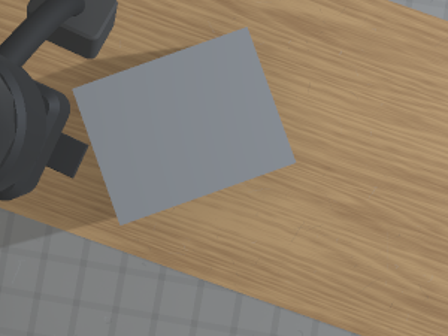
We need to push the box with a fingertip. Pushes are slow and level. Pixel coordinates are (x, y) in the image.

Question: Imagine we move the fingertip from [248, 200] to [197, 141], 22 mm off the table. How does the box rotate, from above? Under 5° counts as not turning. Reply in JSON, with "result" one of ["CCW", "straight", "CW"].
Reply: {"result": "straight"}
